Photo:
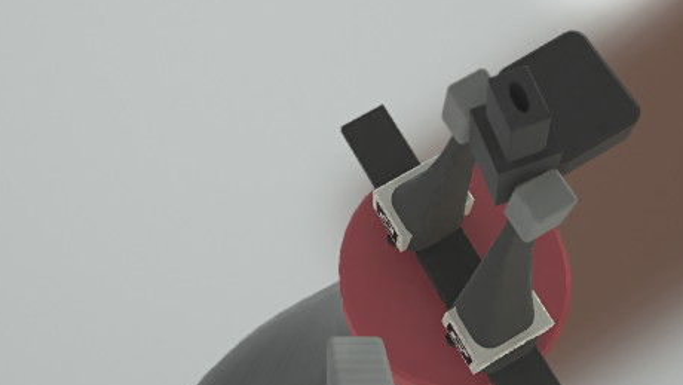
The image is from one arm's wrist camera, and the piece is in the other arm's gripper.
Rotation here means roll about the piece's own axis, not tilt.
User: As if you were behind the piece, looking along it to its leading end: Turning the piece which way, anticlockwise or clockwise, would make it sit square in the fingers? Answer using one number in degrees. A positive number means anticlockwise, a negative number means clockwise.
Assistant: -11
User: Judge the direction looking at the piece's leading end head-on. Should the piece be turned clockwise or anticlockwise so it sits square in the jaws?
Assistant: anticlockwise
